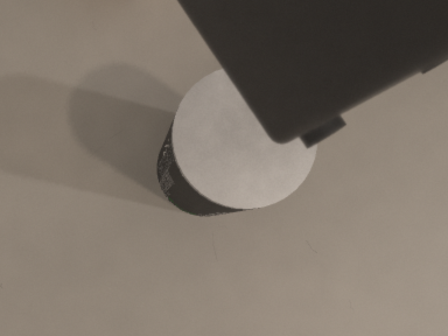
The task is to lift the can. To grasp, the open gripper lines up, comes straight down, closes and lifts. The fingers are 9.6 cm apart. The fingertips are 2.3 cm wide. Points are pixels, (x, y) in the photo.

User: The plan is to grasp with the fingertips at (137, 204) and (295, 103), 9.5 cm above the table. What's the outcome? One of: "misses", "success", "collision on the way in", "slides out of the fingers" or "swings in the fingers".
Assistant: success
